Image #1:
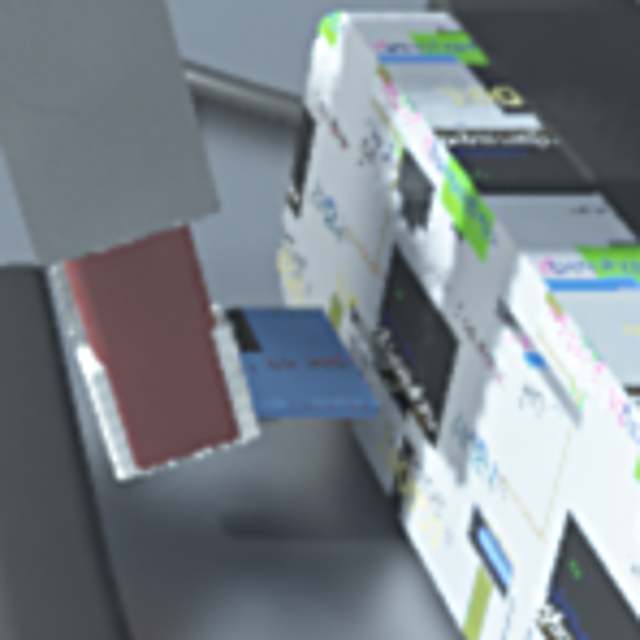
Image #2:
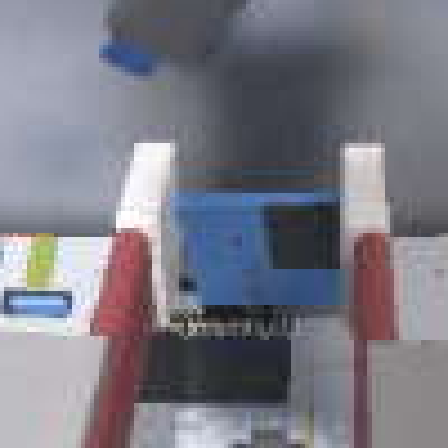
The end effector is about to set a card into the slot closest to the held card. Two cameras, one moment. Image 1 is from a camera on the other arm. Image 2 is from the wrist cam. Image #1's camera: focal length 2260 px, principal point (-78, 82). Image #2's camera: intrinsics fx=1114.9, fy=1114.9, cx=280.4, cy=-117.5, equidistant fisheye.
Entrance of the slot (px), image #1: (378, 361)
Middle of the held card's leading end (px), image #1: (349, 360)
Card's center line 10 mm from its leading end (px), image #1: (281, 361)
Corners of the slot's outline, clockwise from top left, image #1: (351, 305), (410, 404), (406, 420), (348, 320)
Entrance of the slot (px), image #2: (273, 309)
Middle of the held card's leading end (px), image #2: (272, 299)
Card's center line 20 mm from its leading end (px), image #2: (262, 240)
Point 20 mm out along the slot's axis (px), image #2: (265, 251)
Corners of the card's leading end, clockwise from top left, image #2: (200, 293), (344, 293), (344, 304), (200, 304)
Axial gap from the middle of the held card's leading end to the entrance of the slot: 4 mm
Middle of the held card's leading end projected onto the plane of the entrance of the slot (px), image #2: (273, 311)
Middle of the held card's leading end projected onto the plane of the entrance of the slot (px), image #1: (378, 359)
